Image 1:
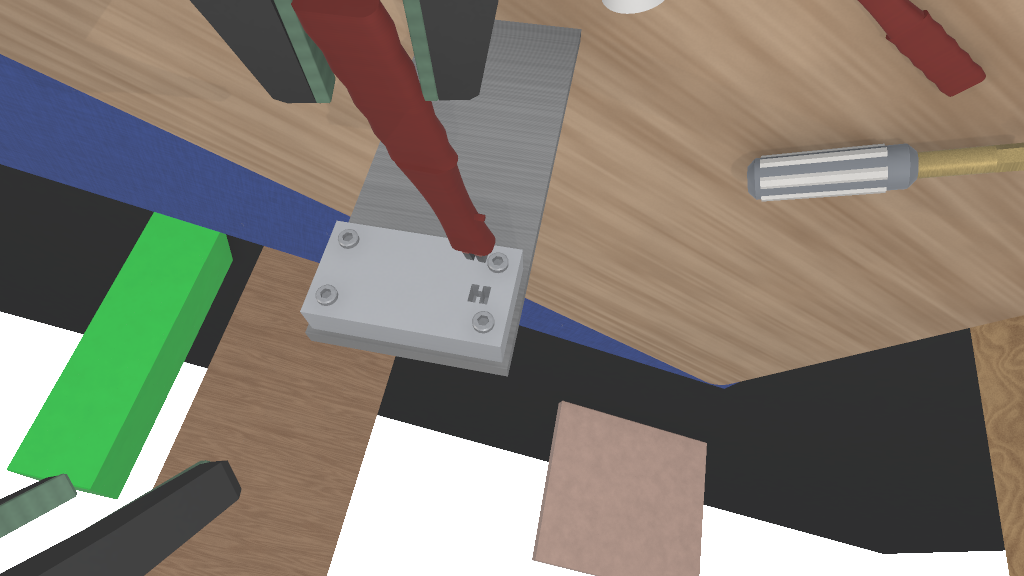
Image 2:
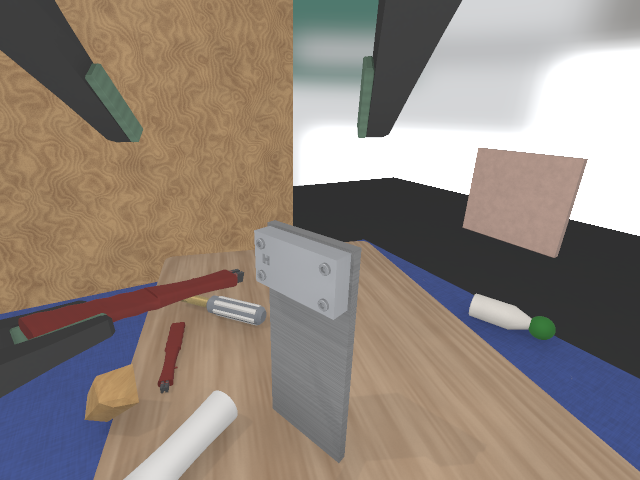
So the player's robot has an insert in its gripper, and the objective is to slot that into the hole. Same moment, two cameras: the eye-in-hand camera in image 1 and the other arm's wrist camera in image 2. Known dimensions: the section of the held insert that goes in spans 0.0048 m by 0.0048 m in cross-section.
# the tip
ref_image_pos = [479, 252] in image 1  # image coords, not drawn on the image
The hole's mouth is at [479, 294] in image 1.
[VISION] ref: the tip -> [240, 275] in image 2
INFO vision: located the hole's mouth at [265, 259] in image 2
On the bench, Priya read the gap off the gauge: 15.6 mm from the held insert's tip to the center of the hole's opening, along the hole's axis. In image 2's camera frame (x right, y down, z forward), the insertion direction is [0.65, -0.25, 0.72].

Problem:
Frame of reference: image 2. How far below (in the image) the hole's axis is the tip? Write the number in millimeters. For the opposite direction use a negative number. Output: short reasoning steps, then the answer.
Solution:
Tip at [240, 275], hole at [265, 259]
Gap along the axis ≈ 15.6 mm
Pushed straight in, it lands at [265, 264]
Its miss has a component of 4.8 px down in the image
Scale that way ≈ 1.99 px/mm
Offset = 4.8 / 1.99 = 2.4 mm
=> 2.4
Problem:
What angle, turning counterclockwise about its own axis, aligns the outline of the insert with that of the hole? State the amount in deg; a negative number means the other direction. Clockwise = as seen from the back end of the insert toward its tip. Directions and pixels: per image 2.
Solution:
6
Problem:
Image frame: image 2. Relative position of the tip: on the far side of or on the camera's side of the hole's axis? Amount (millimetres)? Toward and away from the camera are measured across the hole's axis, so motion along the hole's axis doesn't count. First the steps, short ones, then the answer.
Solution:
Image 2: tip at [240, 275], hole at [265, 259]
Image 1: tip at [479, 252], hole at [479, 294]
Let g be the gap along the axis, d the offset away from image 2's camera, and s the offset downward in image 2
s ≈ 2.4 mm
In image 2 it looks 13.7 mm out along the axis: 0.81 g + 0.59 d - 0.01 s = 13.7
In image 1 it looks 1.5 mm across the axis (right is positive): 0.98 d - 0.17 s = 1.5
Solving: g = 15.5 mm, d = 1.9 mm
=> far side, 1.9 mm
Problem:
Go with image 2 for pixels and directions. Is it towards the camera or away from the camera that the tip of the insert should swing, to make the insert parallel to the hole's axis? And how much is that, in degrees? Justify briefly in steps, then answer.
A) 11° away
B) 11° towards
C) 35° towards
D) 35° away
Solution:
If it were straight, the insert would be seen about 59° from end-on
It's seen about 48° from end-on
Its back end leans 59 - 48 = 11° towards the camera, so its tip points away from the camera
=> B
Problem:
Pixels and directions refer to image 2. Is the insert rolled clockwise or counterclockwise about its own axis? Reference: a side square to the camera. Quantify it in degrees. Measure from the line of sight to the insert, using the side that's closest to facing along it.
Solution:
Hard to tell from this view: probably between 69° clockwise and 28° clockwise. I'd look again from closer, or from another side.
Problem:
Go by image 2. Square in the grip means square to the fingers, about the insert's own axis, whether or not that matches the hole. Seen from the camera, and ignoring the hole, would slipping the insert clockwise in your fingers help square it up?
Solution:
No
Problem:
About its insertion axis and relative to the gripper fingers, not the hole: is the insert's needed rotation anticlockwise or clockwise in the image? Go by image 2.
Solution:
anticlockwise
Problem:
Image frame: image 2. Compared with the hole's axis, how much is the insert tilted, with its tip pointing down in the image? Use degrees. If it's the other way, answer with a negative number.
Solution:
6
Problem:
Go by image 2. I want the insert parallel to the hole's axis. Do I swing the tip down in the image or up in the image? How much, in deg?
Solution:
up, 6°
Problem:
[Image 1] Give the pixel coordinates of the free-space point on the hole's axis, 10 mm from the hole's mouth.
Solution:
[476, 274]
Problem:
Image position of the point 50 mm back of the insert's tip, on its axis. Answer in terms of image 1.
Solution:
[411, 134]
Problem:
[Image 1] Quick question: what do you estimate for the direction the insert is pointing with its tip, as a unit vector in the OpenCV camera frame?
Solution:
[0.17, 0.32, 0.93]
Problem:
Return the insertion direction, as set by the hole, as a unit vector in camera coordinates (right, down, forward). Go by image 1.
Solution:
[0.03, 0.47, 0.88]
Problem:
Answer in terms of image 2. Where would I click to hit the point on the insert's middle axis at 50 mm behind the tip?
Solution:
[131, 303]
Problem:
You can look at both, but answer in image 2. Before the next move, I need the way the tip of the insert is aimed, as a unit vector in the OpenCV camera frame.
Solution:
[0.55, -0.10, 0.83]
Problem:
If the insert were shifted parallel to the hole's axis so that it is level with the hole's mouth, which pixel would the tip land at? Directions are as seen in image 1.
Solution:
[483, 283]
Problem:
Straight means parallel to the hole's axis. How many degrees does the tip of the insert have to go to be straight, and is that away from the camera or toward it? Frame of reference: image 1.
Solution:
8°, toward the camera
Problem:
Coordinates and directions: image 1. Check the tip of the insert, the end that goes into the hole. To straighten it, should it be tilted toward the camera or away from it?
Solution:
Toward the camera
